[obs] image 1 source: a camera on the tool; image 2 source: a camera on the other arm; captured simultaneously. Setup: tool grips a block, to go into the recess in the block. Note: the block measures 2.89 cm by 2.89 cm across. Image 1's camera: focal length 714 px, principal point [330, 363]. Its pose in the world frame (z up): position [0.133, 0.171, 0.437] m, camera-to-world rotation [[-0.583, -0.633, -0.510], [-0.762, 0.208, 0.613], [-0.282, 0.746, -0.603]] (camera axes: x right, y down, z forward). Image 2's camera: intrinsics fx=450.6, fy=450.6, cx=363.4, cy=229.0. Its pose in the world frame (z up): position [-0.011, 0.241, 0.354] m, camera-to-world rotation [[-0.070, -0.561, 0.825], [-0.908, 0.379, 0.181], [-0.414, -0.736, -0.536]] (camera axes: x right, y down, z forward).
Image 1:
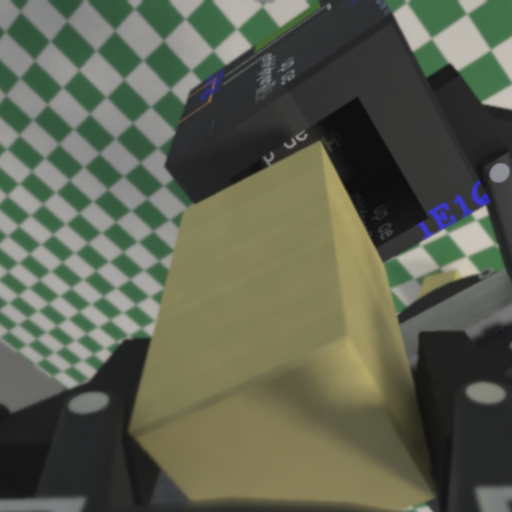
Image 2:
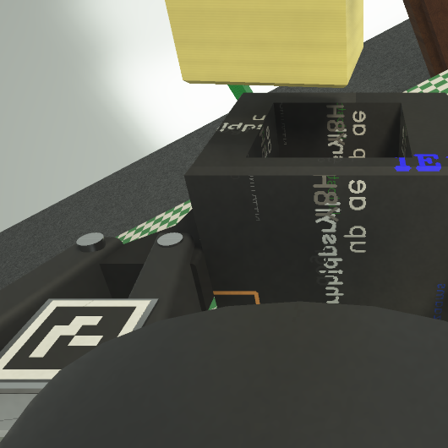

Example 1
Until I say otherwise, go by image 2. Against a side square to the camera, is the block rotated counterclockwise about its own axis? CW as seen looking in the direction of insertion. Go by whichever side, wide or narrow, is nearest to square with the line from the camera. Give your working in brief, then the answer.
Across its tip, its midline runs from [217, 63] to [352, 67]
Square to the camera, that would run from [213, 68] to [352, 62]
So it's rolled about 15° clockwise
Answer: No
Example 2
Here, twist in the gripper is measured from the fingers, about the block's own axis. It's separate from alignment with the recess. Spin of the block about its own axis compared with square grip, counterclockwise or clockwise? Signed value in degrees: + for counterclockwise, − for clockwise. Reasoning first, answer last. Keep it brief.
Across its tip, its midline runs from [217, 63] to [352, 67]
Square in the fingers, that would run from [233, 56] to [342, 75]
So it's rolled about 25° counterclockwise
Answer: 25
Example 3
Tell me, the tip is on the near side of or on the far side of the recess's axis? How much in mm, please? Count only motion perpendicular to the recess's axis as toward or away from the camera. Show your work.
Image 2: tip at [284, 65], recess at [333, 126]
Image 1: tip at [287, 237], recess at [332, 198]
Let g be the gap along the axis, d the offset away from image 2's camera, and s the offset to the right in image 2
s ≈ -9.1 mm
In image 2 it looks 12.1 mm out along the axis: 0.93 g + 0.36 d + 0.02 s = 12.1
In image 1 it looks 5.9 mm out along the axis: 0.4 g - 0.79 d - 0.46 s = 5.9
Solving: g = 11.7 mm, d = 3.8 mm
Answer: 3.8 mm to the far side
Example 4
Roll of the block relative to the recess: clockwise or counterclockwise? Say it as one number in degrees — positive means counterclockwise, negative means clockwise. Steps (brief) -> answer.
Across its tip, its midline runs from [217, 63] to [352, 67]
Matched to the recess, that would run from [215, 65] to [353, 65]
So it's rolled about 5° clockwise
Answer: -5
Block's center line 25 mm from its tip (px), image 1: [289, 303]
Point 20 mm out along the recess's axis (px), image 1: [338, 242]
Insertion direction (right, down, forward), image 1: [-0.06, -0.59, 0.80]
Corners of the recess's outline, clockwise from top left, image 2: [273, 102], [401, 102], [412, 157], [245, 157]
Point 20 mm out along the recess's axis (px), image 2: [329, 22]
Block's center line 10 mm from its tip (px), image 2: [279, 10]
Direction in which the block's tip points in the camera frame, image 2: [0.00, 0.83, 0.56]
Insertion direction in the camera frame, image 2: [0.00, 0.83, 0.56]
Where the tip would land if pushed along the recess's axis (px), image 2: [289, 121]
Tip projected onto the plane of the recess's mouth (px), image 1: [286, 212]
